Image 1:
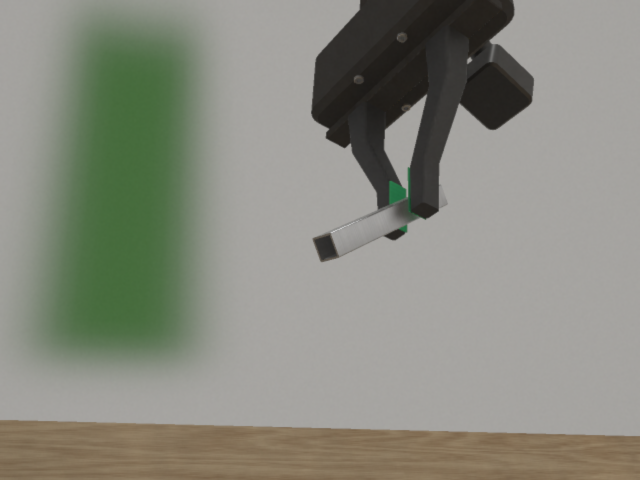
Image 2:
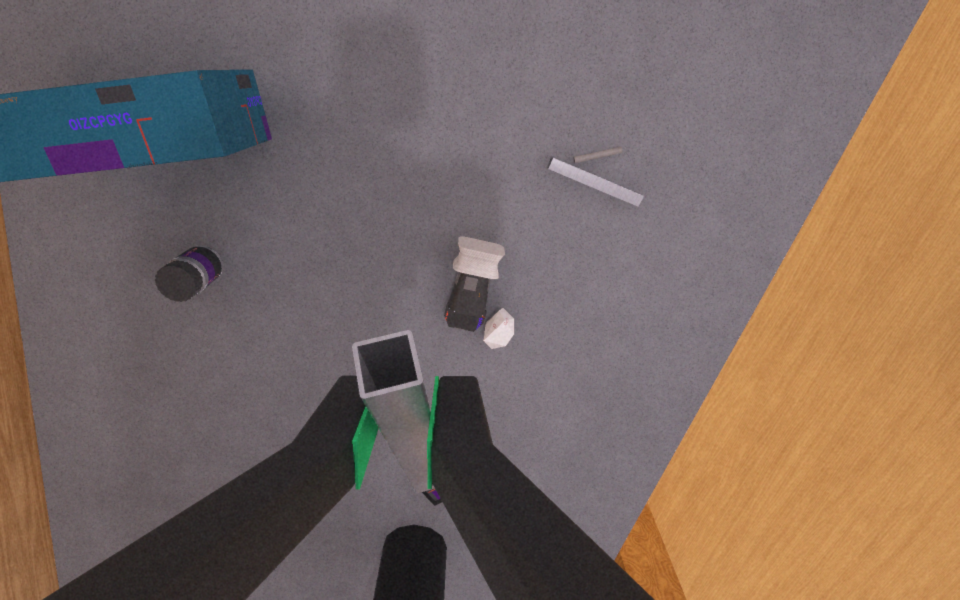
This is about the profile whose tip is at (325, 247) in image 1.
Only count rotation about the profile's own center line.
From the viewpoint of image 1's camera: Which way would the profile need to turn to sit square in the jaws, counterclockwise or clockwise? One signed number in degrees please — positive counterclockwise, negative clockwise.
15
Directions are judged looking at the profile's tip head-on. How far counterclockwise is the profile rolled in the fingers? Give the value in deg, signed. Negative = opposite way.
-15
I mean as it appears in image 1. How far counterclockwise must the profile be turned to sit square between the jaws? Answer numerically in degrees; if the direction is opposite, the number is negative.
15
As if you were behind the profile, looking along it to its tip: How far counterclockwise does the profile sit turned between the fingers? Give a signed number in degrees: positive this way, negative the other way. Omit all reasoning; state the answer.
15
